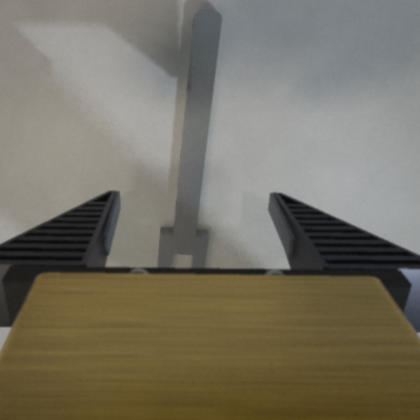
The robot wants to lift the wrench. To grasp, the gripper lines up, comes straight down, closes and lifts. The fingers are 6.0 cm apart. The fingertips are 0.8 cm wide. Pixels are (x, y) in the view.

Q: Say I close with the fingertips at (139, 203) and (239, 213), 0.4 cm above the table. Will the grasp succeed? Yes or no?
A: Yes
